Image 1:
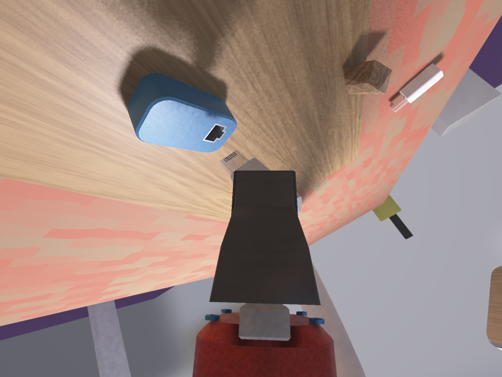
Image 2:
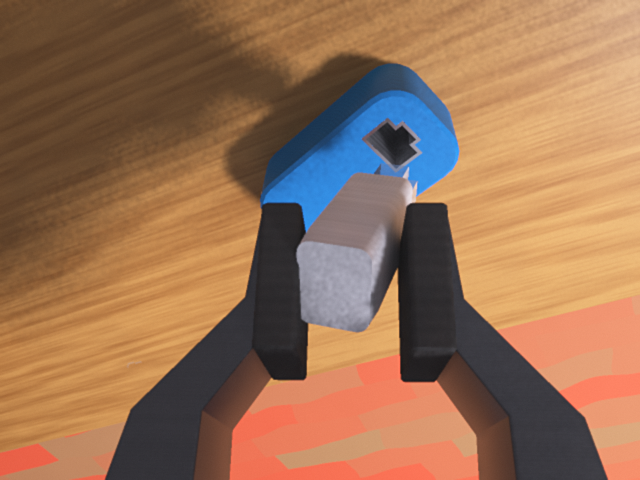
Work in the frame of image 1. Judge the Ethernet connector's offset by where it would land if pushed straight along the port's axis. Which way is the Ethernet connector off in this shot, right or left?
It's off to the right.

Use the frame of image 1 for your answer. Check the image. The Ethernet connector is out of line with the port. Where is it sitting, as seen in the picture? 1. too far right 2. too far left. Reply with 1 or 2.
1

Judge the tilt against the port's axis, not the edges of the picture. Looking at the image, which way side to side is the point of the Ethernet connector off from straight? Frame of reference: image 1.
Left

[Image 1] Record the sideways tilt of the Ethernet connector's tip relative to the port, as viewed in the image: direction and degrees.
Left, 14.3°

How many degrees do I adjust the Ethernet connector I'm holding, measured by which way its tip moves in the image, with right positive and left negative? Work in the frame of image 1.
14.3°

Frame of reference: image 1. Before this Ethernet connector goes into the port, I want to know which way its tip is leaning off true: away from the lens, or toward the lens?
Away from the lens

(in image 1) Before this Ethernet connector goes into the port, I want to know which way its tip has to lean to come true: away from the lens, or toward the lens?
Toward the lens

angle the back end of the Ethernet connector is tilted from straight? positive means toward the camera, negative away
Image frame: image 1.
+13.9°

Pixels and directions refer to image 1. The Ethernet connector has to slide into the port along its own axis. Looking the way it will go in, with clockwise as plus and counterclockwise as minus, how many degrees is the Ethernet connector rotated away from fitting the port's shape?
+42.4°

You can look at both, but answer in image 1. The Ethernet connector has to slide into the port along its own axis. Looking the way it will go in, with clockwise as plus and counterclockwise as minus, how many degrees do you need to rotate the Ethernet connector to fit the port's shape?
-42.4°

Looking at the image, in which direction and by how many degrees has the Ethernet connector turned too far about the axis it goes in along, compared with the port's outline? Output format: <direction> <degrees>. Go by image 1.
clockwise 42.4
